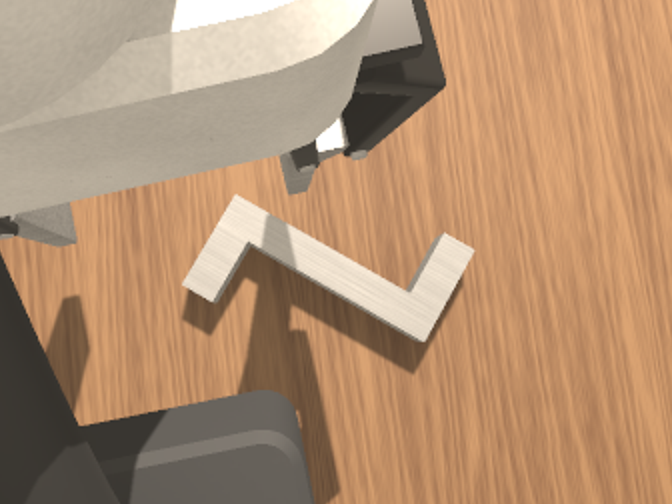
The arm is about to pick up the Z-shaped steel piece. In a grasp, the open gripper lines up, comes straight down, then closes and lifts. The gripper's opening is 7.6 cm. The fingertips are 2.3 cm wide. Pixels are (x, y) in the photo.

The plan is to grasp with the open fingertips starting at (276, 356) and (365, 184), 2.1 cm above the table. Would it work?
No
